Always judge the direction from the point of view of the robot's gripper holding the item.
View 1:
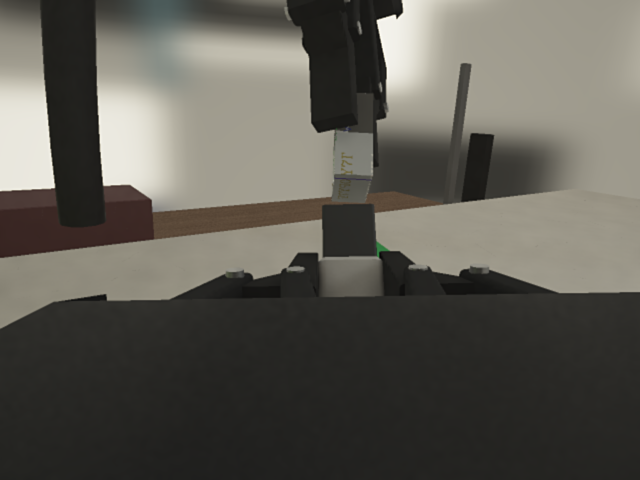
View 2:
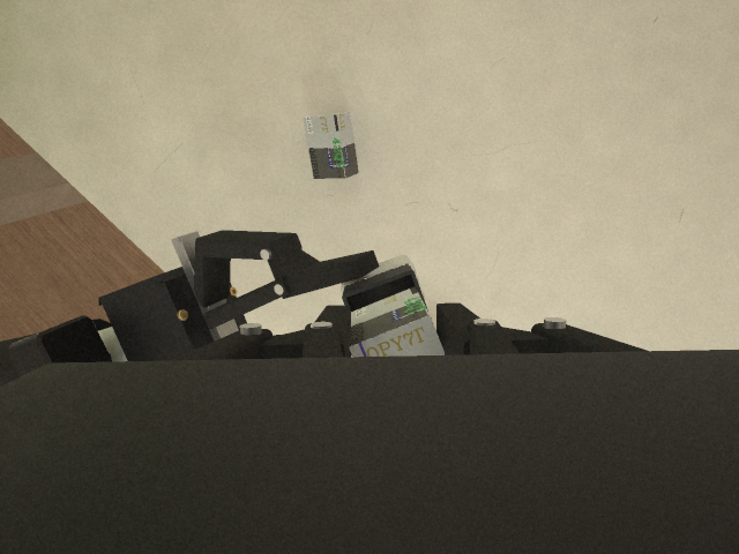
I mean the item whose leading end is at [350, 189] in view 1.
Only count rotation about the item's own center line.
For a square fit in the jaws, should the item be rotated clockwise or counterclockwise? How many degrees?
21° clockwise
